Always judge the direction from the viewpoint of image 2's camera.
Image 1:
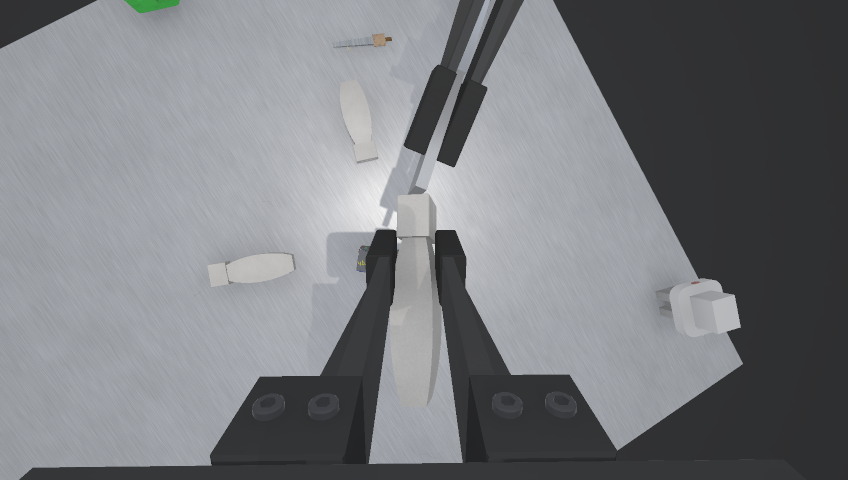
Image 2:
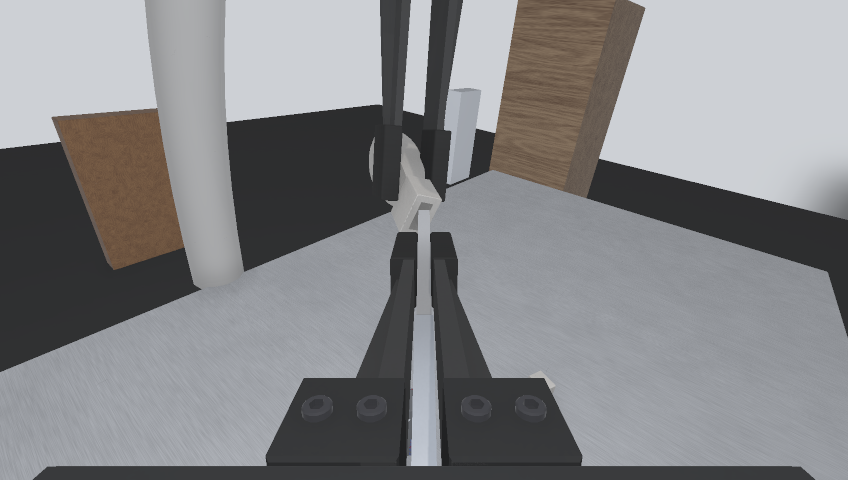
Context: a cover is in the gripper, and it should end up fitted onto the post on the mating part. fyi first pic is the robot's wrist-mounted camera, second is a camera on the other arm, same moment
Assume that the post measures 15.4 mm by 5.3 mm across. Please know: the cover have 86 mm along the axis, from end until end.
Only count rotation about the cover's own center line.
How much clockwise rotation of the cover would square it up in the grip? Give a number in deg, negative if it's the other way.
-10.7

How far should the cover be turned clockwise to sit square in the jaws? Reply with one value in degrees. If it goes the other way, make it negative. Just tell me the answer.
-10.7
